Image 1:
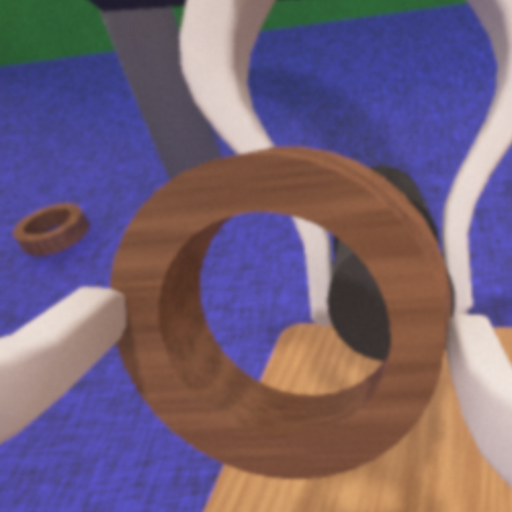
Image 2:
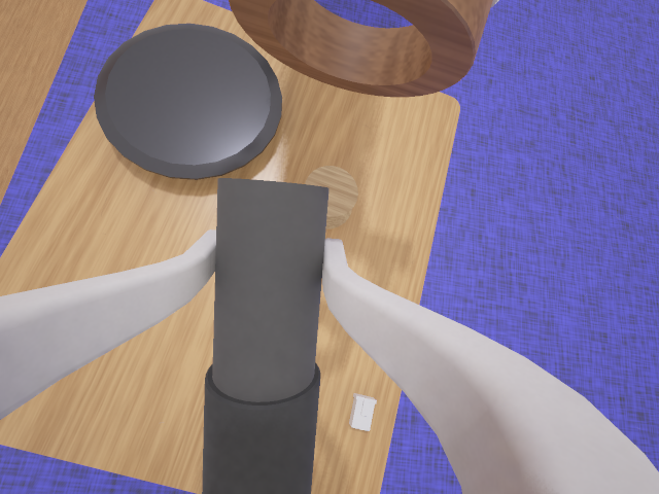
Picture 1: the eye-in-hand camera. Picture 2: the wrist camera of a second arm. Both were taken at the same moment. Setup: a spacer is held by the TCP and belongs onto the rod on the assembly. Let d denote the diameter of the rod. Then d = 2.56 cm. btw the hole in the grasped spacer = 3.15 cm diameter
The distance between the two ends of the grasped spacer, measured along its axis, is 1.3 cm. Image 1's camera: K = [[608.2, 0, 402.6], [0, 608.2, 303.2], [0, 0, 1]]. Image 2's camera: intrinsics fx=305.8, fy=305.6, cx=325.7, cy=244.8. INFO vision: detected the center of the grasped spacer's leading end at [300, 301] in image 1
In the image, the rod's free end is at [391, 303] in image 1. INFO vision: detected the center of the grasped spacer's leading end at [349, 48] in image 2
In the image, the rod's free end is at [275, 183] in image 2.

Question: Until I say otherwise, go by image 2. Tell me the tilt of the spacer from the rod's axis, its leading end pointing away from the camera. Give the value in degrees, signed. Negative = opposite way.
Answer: 1.7

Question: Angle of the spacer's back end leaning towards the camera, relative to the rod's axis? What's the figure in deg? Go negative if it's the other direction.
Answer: 1.7

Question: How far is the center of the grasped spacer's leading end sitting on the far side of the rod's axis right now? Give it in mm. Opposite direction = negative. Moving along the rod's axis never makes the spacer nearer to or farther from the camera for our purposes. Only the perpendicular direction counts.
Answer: -11.1

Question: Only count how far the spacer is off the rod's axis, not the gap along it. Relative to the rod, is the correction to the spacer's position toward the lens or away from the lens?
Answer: Away from the lens

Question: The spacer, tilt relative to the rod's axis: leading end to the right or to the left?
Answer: Left

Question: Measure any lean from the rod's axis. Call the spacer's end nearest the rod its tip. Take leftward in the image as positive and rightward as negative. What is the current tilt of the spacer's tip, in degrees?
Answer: 9.9°

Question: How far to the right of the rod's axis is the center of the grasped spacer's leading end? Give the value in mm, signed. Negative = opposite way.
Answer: 13.6

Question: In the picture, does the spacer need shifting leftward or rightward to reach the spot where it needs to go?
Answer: It needs shifting leftward.
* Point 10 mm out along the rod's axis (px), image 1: [393, 321]
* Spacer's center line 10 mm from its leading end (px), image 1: [279, 324]
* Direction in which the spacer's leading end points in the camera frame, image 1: [0.13, -0.32, 0.94]
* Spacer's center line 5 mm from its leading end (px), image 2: [356, 20]
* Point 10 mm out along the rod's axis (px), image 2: [277, 140]
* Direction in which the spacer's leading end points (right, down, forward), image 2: [-0.25, 0.96, 0.15]
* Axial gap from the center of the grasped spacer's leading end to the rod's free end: 26.1 mm
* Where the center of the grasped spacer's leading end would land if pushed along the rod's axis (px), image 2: [337, 186]
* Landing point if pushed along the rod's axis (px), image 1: [315, 256]

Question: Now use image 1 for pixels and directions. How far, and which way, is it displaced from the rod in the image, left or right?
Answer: 15.6 mm left

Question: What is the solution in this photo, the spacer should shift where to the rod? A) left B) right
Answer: B
